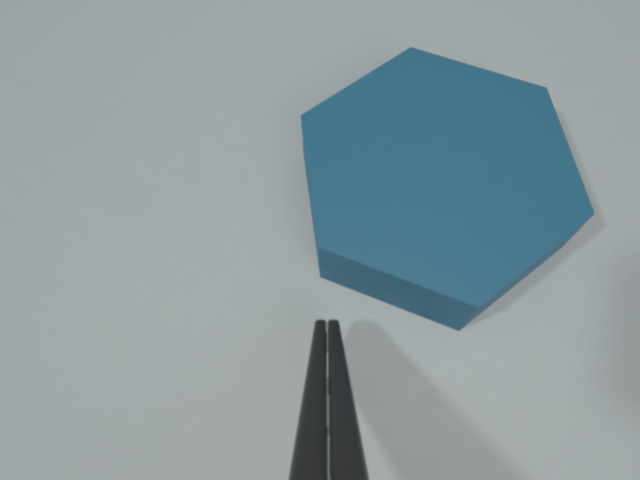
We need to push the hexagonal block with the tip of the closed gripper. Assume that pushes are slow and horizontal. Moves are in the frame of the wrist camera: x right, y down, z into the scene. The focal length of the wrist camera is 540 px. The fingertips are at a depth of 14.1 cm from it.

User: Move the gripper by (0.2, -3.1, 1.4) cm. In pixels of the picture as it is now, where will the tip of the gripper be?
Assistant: (331, 225)

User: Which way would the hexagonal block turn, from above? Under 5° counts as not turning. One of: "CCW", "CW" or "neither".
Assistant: CW

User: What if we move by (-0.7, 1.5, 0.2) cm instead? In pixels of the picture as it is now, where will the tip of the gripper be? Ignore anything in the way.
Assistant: (301, 396)
